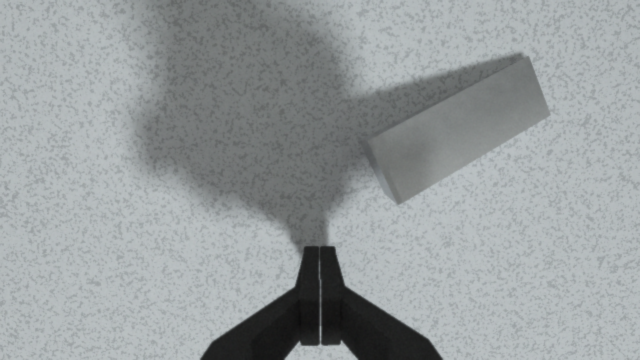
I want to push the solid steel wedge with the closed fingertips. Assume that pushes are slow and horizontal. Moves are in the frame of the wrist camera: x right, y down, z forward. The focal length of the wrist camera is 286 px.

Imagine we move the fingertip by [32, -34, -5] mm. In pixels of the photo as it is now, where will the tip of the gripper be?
[404, 176]

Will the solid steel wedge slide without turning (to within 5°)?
Yes

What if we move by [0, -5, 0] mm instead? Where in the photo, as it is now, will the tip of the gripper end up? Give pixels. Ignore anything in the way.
[319, 251]

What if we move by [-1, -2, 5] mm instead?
[317, 256]

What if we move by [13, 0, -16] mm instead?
[360, 278]
